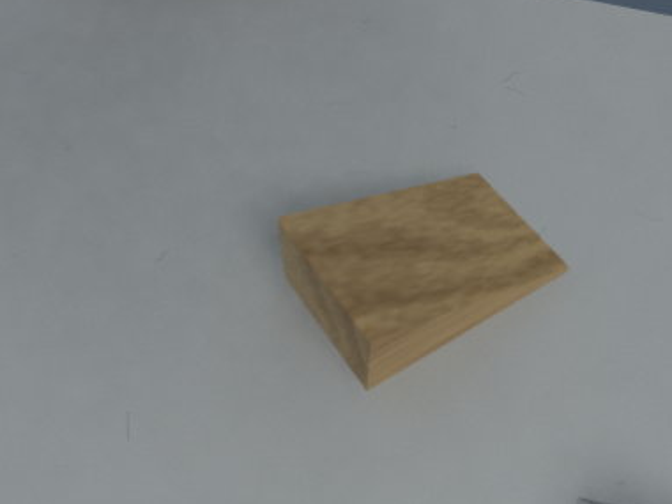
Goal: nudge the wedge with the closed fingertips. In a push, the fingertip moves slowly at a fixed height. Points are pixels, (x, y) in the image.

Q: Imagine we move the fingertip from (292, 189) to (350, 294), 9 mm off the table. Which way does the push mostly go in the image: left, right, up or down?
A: down

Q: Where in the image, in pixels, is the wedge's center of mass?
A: (401, 272)

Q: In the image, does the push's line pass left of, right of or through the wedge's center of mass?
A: Left of it

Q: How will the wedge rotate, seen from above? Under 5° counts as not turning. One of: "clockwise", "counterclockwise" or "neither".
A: counterclockwise
